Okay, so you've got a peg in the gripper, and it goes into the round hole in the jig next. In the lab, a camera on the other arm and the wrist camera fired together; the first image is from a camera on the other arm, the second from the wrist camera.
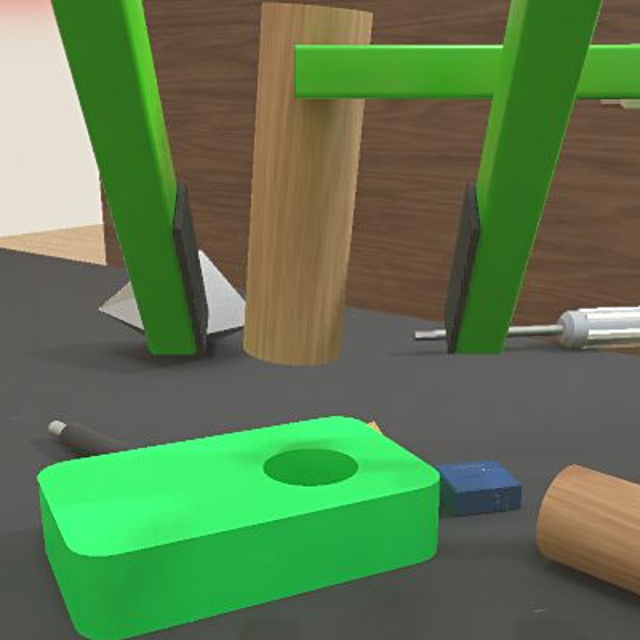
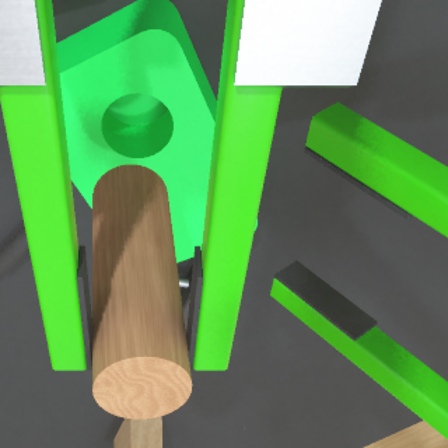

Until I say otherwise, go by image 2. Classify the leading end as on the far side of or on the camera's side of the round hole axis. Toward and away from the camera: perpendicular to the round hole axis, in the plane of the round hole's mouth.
Far side

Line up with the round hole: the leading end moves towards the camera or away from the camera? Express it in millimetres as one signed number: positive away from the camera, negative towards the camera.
-5

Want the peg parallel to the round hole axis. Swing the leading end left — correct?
No

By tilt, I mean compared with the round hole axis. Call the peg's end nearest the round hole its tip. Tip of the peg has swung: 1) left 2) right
1

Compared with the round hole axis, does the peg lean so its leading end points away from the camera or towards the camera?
Away

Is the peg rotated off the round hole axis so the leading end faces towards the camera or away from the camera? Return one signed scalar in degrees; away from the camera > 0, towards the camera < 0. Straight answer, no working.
5

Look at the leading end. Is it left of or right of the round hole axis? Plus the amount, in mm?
Left, 2 mm

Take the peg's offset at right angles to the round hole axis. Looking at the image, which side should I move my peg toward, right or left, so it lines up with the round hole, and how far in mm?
Right, 2 mm
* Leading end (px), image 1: [291, 349]
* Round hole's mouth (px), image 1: [310, 466]
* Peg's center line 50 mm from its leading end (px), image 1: [306, 153]
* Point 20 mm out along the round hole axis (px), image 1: [310, 396]
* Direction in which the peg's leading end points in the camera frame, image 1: [-0.09, 0.93, 0.35]
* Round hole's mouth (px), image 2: [137, 127]
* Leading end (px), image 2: [130, 198]
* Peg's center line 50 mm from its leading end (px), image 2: [136, 301]
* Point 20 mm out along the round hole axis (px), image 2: [137, 163]
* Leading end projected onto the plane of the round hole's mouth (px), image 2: [131, 139]
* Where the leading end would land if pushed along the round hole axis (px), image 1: [293, 462]
